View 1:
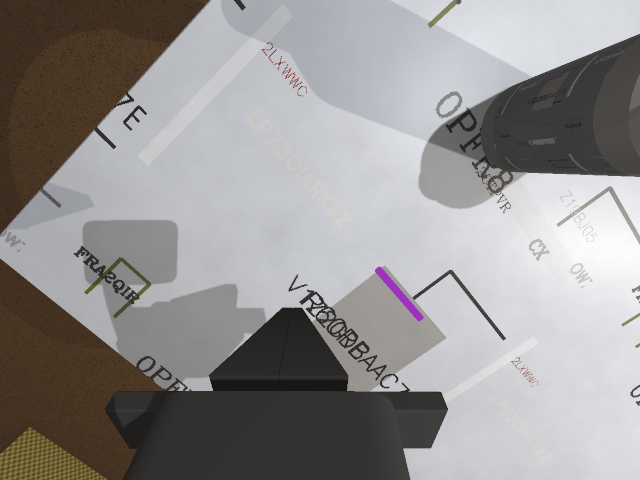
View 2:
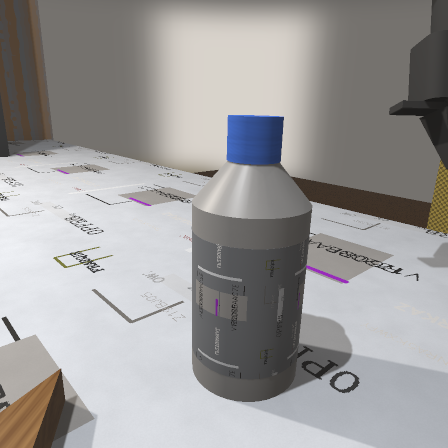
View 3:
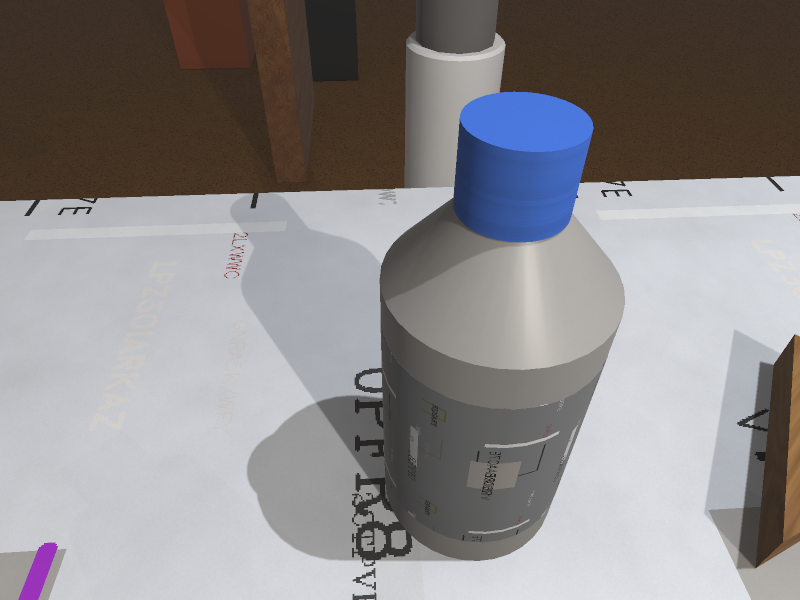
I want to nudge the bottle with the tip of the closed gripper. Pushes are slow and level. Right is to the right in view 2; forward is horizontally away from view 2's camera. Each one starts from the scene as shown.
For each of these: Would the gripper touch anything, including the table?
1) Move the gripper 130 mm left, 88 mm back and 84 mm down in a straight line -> Yes
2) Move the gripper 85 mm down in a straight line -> No
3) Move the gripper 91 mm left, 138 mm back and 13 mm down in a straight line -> No
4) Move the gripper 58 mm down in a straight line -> No
